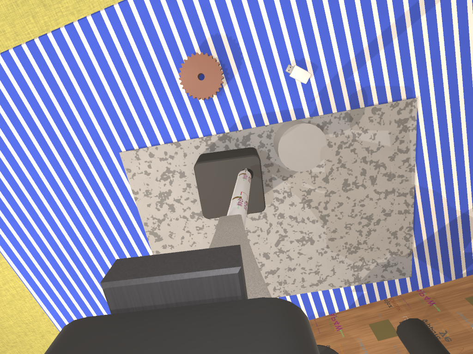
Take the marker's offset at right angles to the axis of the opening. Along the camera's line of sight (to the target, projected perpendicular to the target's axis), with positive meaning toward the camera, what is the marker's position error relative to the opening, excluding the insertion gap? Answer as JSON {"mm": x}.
{"mm": 12.1}
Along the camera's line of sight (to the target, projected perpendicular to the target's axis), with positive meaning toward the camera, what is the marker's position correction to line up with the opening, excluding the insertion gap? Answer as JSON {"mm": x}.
{"mm": -12.1}
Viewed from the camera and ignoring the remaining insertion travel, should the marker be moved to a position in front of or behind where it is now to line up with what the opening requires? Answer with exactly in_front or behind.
behind
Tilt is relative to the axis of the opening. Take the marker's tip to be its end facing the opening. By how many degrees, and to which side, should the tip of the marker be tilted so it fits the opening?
6° to the left
